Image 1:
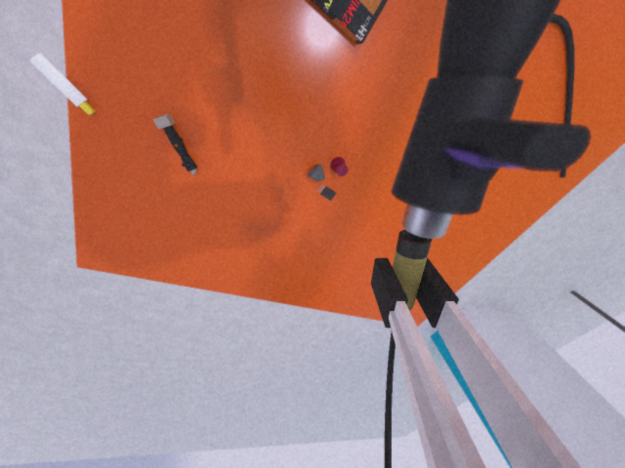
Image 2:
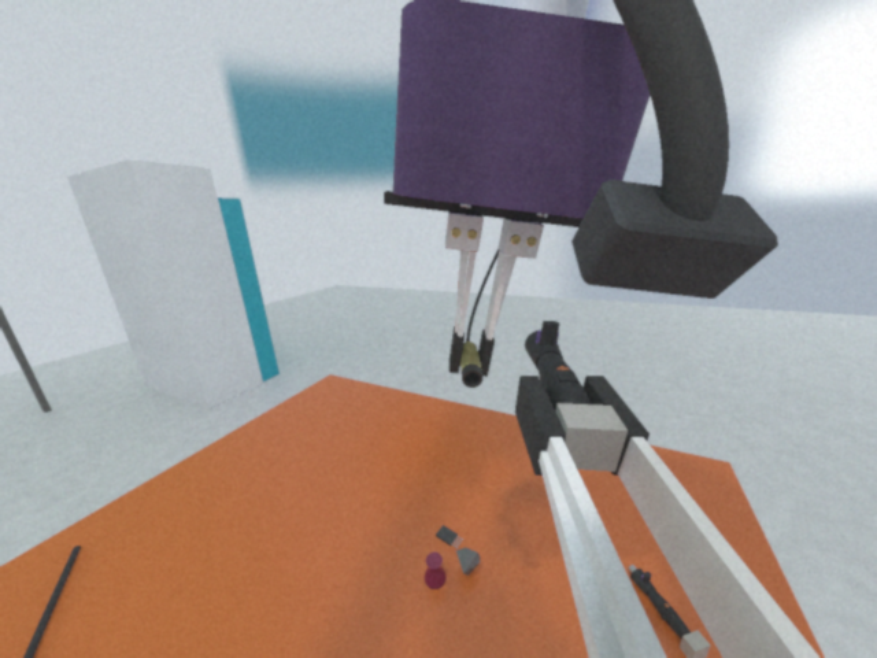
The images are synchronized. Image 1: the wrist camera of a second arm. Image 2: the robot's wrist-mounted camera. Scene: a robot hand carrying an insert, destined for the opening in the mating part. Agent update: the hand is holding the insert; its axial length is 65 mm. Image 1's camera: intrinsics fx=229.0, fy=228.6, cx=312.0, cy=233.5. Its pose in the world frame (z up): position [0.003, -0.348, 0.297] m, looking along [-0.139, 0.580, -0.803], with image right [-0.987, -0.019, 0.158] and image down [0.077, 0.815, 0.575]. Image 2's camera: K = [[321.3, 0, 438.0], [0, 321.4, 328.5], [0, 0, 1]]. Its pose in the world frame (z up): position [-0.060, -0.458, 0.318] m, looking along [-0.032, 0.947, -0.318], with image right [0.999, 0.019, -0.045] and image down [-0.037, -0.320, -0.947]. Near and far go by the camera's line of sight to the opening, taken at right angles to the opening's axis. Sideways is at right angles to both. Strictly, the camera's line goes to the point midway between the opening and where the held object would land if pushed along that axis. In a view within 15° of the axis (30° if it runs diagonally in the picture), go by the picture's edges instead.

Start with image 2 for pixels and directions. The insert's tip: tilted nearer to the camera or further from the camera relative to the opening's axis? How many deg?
further, 3.2°

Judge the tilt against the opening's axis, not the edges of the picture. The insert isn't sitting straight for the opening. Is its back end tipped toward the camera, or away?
Toward

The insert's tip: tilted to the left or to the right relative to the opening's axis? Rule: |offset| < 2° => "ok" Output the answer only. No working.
right

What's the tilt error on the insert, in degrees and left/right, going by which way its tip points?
2.4° right

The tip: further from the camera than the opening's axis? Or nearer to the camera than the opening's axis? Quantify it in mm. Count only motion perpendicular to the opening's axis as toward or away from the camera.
nearer, 28.5 mm

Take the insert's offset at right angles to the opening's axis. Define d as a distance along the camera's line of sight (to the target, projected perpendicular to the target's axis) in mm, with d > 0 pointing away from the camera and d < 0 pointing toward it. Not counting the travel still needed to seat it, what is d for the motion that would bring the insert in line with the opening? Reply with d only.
28.5

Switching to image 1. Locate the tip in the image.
[422, 228]

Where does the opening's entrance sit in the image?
[415, 236]

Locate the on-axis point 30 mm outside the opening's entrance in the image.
[434, 153]

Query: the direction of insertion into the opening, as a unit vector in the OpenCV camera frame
[0.00, 0.88, 0.47]

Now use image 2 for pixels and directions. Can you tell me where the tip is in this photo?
[537, 338]

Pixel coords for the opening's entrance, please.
[472, 379]

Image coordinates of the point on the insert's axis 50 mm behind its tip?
[573, 412]

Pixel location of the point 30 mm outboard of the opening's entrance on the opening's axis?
[477, 416]

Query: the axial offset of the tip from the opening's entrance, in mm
23.8 mm

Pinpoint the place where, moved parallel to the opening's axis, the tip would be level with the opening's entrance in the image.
[525, 315]

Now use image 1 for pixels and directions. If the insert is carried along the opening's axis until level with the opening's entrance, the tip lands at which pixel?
[398, 324]

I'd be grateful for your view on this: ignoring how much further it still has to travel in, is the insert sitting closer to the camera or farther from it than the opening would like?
closer

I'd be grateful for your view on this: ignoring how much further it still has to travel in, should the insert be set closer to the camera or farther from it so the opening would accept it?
farther
